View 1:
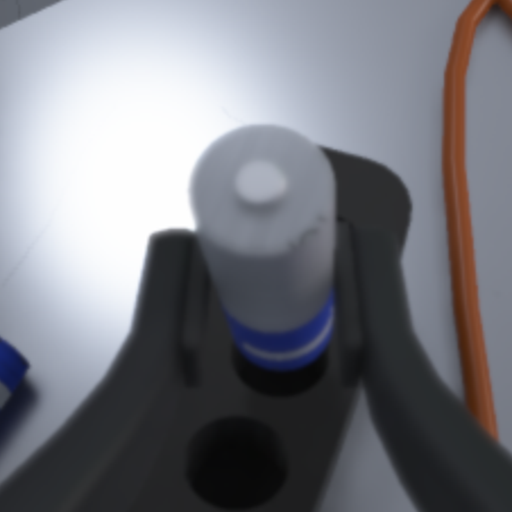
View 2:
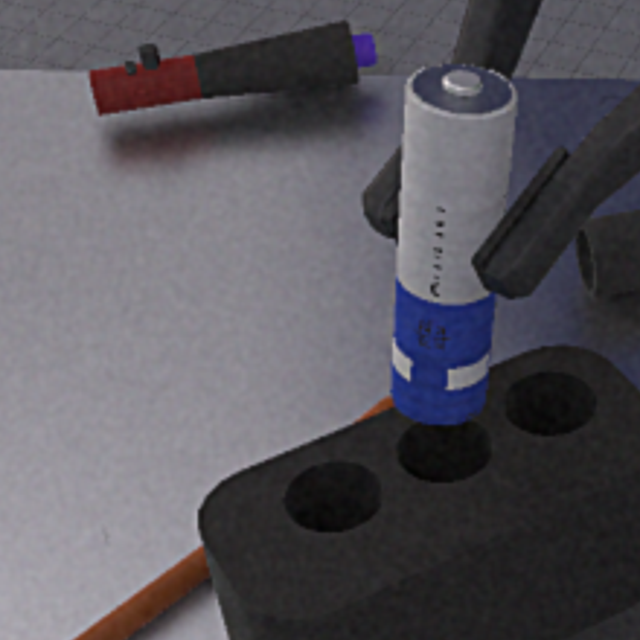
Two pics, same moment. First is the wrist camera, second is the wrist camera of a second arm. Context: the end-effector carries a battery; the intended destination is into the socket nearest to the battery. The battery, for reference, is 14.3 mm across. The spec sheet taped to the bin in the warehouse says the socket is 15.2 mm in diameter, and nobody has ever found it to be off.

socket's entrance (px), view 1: [280, 352]
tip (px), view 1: [282, 323]
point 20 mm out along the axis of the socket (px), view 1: [281, 299]
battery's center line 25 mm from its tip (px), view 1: [273, 269]
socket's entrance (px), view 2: [444, 448]
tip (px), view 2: [438, 396]
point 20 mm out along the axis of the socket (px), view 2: [435, 350]
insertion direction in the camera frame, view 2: [0.01, 0.65, 0.76]
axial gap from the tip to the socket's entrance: 11 mm
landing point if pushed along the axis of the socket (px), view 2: [442, 449]
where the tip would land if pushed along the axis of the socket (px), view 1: [281, 351]
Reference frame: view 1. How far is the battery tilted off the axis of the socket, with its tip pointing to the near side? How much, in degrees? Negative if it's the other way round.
-8.1
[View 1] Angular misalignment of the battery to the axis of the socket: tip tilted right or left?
right
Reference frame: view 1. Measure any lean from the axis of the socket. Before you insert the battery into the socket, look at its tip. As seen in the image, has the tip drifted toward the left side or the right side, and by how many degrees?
The right side, 2.8 degrees
